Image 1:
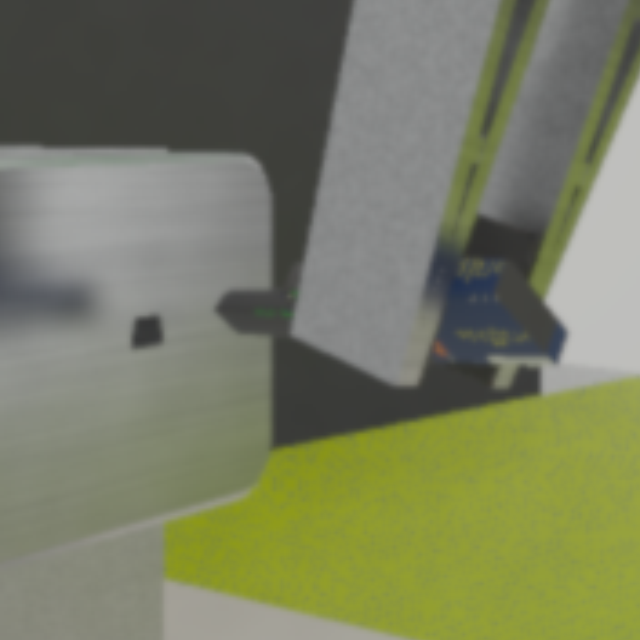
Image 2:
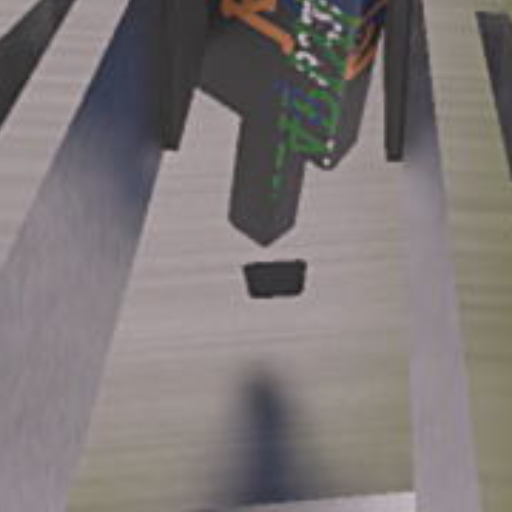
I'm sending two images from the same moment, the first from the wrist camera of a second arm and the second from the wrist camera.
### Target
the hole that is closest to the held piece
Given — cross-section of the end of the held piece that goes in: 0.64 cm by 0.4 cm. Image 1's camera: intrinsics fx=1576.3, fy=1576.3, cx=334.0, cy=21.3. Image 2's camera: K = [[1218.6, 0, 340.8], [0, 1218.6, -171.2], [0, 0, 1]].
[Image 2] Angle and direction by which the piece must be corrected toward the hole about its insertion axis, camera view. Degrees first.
39° counterclockwise

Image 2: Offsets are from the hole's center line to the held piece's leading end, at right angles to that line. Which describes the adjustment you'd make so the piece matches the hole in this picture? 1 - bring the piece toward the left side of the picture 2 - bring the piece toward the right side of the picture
2

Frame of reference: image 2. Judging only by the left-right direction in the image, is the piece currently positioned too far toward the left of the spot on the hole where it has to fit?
Yes

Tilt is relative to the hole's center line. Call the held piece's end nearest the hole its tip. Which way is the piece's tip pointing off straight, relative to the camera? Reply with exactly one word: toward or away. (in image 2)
away

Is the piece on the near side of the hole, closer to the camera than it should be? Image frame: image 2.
Yes

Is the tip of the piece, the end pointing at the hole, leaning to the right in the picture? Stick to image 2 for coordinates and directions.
No

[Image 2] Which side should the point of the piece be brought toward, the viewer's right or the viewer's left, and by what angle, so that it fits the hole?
The viewer's right, 6°

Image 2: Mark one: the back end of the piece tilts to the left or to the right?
right
